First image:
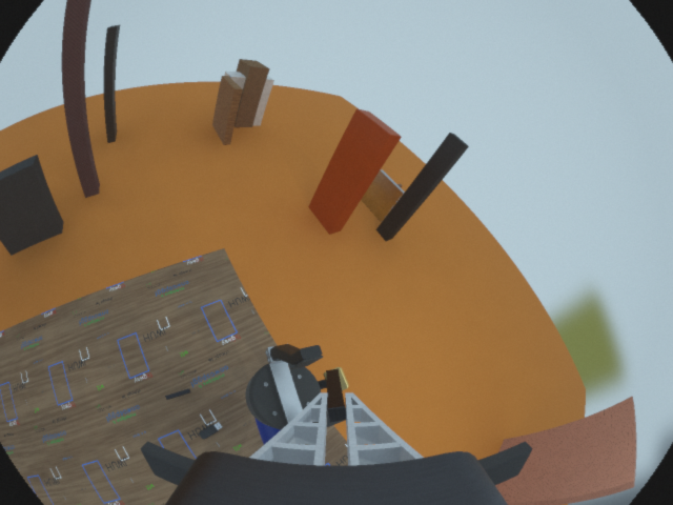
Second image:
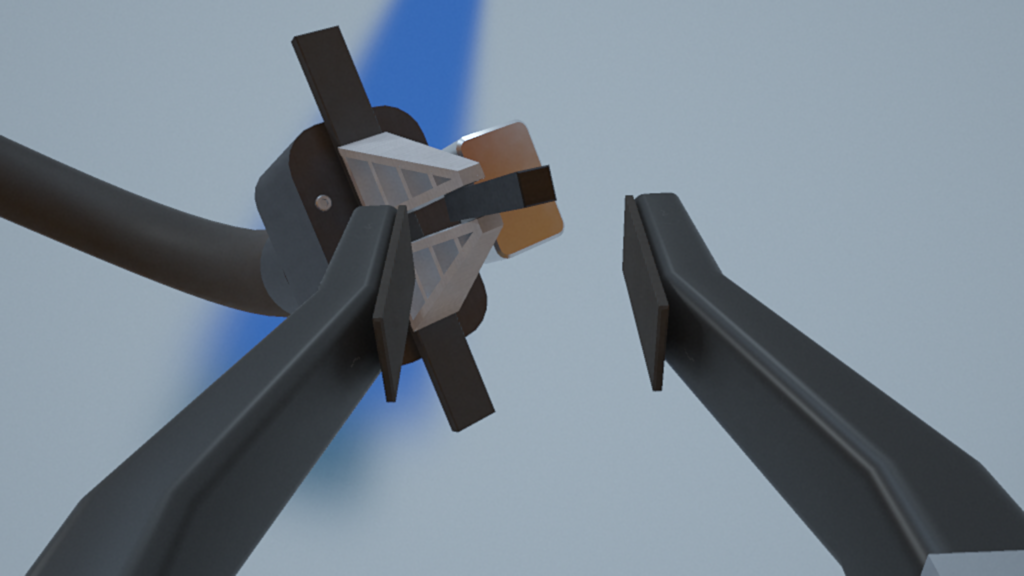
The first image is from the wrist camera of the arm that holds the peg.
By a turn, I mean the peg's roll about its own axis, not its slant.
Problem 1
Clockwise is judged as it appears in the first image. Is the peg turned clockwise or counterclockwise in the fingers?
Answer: Counterclockwise
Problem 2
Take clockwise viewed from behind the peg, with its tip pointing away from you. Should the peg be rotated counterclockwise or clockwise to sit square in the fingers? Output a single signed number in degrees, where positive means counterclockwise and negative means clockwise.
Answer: -8
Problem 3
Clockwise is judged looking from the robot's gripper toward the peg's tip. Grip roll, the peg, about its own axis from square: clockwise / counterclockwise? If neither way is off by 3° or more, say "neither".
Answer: Counterclockwise
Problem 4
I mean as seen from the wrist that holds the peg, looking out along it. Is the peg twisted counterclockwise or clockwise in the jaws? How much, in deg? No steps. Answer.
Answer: Counterclockwise, 8°
